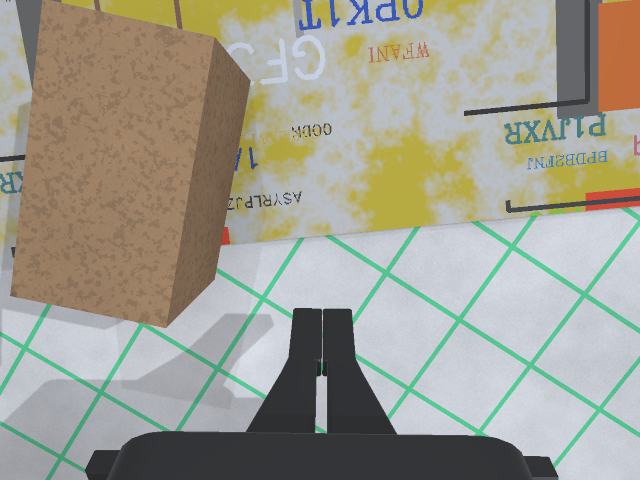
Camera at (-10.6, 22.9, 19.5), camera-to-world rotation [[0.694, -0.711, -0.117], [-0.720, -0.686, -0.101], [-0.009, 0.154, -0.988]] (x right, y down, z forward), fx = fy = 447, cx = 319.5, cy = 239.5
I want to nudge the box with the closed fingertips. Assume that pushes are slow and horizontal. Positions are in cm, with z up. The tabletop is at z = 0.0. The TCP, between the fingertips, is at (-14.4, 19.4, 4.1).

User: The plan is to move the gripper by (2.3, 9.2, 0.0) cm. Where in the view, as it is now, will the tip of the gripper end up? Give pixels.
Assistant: (171, 82)

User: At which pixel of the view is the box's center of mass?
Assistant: (148, 172)

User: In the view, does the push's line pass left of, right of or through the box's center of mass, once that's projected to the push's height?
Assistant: Right of it

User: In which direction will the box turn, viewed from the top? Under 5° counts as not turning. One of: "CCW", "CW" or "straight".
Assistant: CCW
